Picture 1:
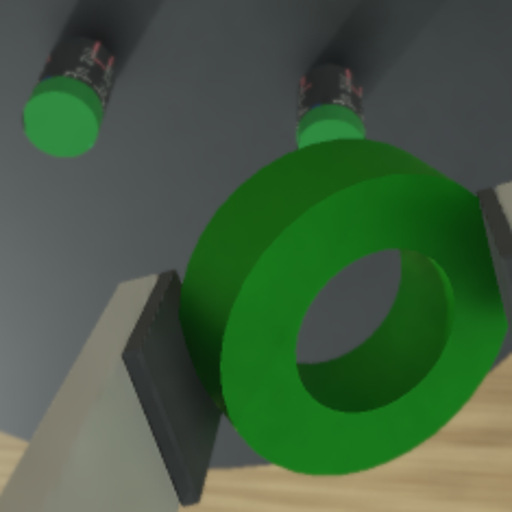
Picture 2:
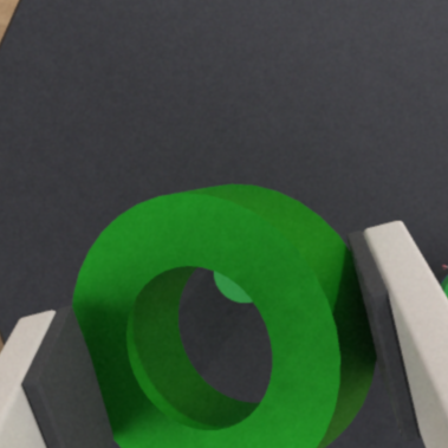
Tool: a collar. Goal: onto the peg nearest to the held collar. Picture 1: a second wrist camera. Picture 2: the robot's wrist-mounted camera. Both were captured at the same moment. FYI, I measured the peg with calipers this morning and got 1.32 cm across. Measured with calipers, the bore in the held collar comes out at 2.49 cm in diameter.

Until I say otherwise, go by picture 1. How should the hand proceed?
Swing the collar's tail end 27 degrees to the left and 7 degrees further from the camera, pivoting on its leading end. Move the collar 0.59 cm further from the camera. Then guide it straight on.
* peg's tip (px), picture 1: (331, 151)
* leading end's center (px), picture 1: (328, 288)
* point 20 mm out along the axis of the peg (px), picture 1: (333, 207)
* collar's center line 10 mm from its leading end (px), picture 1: (361, 317)
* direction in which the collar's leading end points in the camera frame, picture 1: [-0.53, -0.43, 0.73]
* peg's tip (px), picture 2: (244, 271)
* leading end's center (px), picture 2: (244, 327)
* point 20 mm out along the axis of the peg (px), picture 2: (242, 278)
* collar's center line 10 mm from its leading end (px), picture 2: (213, 342)
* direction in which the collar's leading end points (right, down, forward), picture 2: [0.43, -0.23, 0.87]
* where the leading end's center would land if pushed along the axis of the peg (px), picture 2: (250, 299)
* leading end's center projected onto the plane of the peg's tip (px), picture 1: (324, 123)
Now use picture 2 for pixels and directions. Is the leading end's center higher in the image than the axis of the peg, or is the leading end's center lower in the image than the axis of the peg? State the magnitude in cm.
lower, 0.59 cm
